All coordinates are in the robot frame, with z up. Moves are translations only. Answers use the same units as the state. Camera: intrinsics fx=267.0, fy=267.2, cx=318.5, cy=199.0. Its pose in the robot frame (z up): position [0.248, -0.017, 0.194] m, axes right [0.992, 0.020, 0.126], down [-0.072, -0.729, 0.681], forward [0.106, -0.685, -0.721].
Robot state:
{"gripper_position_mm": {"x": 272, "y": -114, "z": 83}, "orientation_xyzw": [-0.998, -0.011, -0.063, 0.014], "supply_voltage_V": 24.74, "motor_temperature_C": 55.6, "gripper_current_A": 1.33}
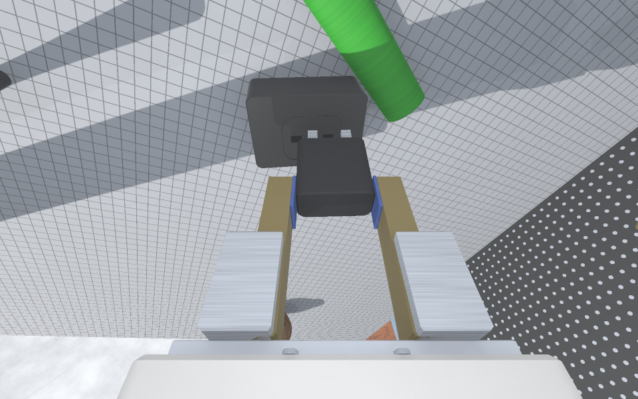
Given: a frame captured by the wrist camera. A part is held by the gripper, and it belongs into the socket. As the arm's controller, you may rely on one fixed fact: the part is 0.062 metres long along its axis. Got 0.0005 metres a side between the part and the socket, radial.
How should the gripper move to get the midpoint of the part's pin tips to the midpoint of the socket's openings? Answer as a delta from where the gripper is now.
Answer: {"x": -11, "y": -7, "z": -4}

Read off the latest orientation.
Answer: [-0.998, -0.011, -0.063, 0.014]
